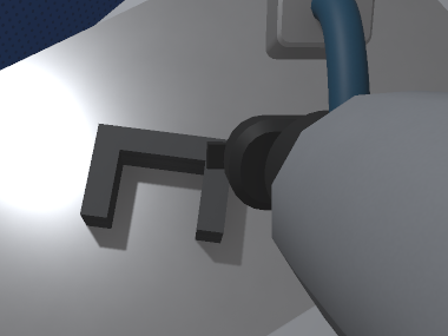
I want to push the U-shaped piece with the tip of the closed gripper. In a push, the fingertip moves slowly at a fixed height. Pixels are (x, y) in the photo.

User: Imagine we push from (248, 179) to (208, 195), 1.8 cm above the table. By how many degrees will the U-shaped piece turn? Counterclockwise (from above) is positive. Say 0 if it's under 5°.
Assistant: -10
